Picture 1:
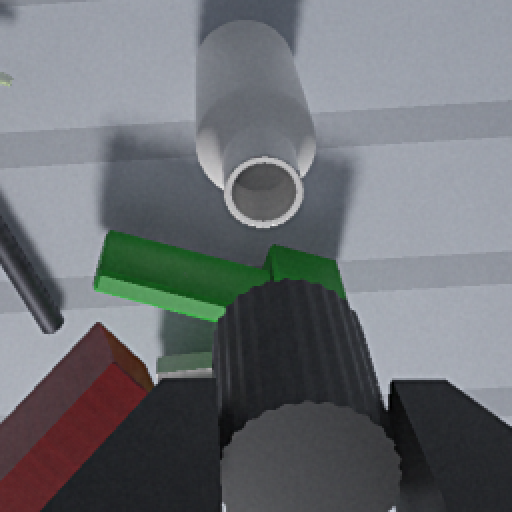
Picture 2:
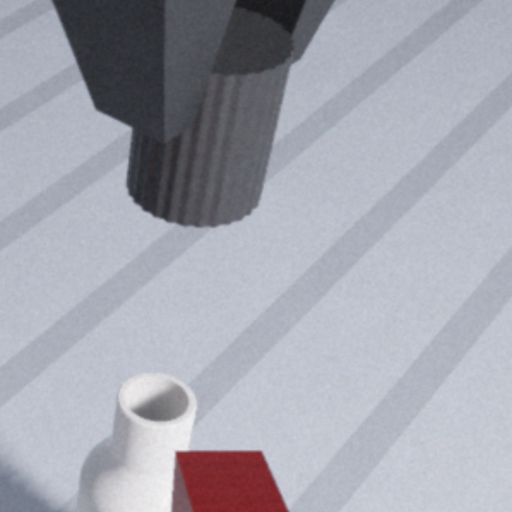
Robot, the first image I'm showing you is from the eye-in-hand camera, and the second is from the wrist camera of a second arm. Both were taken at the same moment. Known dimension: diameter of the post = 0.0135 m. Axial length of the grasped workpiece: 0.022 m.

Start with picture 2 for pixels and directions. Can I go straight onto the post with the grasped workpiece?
Yes. It's lined up and straight, so guide it straight on.
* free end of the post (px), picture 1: (263, 192)
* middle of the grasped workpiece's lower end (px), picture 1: (287, 344)
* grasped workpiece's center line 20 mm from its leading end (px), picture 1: (306, 462)
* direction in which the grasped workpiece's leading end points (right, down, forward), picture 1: [0.00, -0.30, 0.95]
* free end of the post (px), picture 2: (156, 399)
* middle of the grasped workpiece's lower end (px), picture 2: (192, 188)
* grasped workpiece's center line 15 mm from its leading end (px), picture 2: (209, 91)
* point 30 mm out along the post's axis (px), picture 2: (181, 254)
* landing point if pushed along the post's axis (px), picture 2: (156, 399)
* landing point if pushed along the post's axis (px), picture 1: (263, 192)
